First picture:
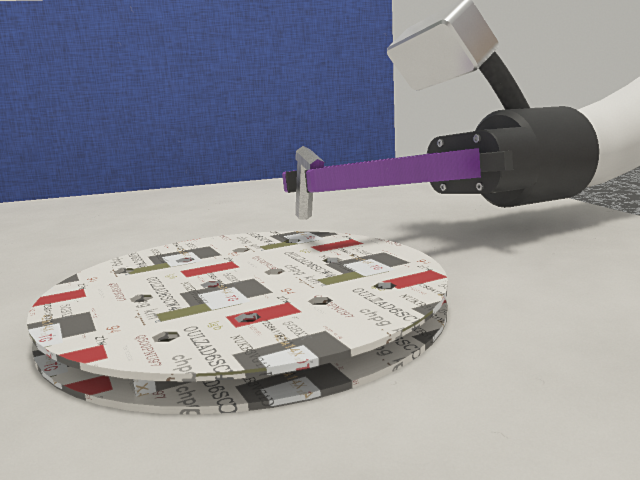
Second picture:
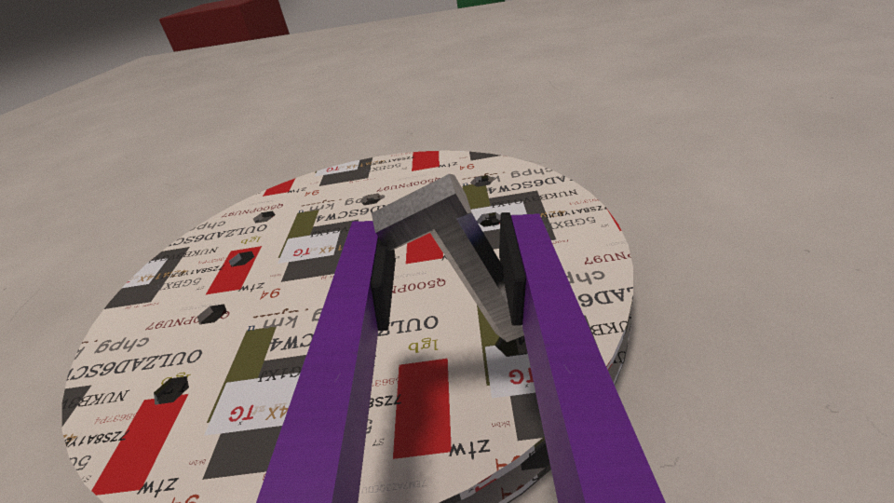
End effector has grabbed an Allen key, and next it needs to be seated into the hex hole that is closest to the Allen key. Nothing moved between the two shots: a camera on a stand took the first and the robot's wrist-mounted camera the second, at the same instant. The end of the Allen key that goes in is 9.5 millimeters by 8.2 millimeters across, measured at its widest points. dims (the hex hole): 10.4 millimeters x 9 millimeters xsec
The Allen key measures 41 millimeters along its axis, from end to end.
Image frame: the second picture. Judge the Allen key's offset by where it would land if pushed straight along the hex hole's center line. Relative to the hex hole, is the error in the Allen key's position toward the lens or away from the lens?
Toward the lens
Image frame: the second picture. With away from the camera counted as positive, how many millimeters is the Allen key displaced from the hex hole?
-7.9 mm
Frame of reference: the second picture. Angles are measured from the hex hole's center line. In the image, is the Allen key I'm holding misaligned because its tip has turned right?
Yes
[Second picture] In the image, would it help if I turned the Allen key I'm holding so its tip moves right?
No
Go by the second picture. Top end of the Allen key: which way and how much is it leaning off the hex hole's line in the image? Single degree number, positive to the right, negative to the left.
-19°
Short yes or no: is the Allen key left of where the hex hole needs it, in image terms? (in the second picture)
No
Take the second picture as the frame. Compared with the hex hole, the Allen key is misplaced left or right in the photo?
Right
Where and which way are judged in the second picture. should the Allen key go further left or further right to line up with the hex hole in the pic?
further left
